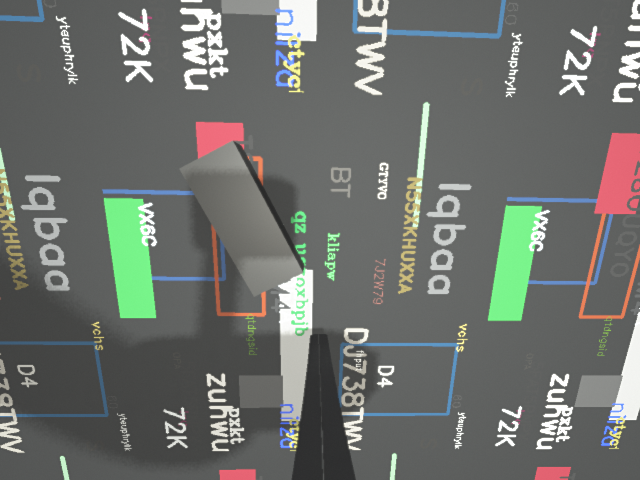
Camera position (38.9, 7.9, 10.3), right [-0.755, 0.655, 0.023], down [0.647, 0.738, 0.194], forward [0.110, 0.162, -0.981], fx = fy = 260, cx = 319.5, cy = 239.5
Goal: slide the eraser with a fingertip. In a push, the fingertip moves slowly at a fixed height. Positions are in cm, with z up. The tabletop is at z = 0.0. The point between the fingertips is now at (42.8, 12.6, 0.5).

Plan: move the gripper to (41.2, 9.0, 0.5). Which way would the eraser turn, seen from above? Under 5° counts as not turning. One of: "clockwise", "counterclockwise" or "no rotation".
counterclockwise
